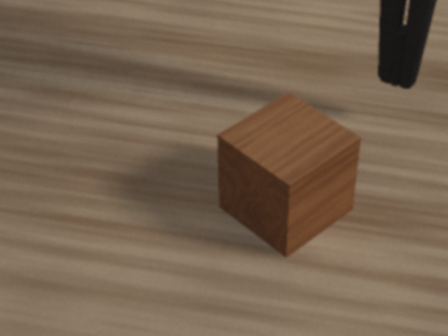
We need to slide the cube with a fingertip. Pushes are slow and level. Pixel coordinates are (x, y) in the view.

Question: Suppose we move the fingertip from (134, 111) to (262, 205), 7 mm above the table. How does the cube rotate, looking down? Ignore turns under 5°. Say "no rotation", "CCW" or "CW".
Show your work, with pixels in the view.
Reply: In the view, it goes mostly right.
The center of mass is at (287, 173). Projected to the push's height, it's at (286, 189).
The push's line passes below the center of mass.
Pushing right, below the center of mass, turns it counterclockwise.
Answer: CCW
